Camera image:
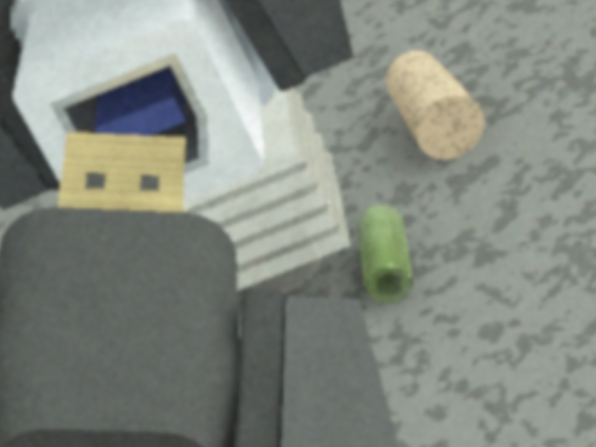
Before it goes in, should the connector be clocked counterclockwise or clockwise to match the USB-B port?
counterclockwise
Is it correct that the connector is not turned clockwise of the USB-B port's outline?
No
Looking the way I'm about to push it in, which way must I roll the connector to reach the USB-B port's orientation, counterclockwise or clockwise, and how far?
Counterclockwise, 27°.
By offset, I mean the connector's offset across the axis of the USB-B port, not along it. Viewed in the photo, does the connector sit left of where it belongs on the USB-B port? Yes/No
Yes
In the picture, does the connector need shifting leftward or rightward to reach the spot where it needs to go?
It needs shifting rightward.
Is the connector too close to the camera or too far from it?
Too close
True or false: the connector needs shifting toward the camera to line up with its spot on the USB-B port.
False
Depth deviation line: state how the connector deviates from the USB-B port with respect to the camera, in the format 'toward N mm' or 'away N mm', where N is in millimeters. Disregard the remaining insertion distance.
toward 1.3 mm
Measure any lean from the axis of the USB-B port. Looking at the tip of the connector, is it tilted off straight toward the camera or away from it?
Toward
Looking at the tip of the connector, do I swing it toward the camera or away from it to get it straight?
Away
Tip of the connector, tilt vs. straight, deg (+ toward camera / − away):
6°
